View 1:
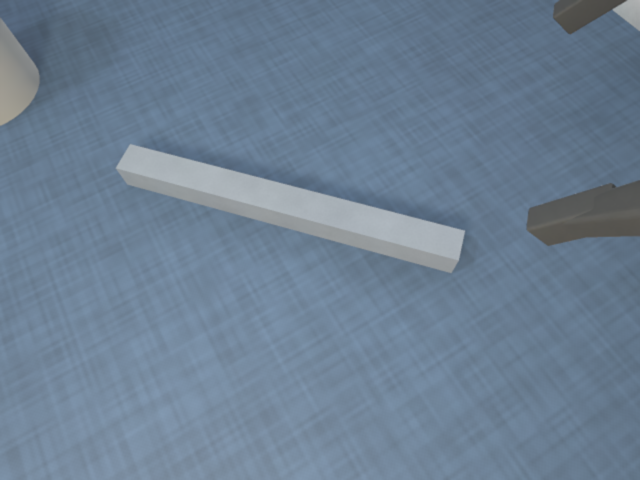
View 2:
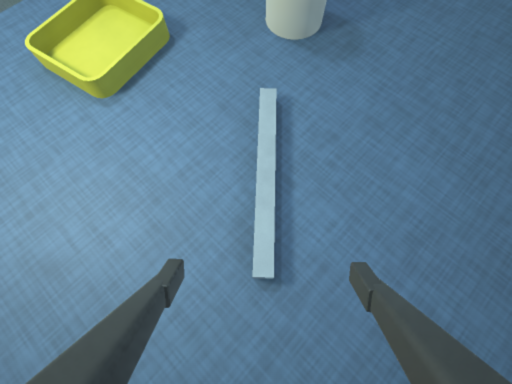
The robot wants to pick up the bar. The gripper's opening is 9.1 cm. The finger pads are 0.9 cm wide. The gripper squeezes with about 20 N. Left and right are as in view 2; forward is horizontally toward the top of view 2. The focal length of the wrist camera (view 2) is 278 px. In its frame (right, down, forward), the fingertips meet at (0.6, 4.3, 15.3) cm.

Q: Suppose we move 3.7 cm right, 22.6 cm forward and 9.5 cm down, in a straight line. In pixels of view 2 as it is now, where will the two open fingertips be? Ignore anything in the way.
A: (254, 76) and (333, 77)

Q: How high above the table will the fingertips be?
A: 4.3 cm

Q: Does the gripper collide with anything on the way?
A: No.
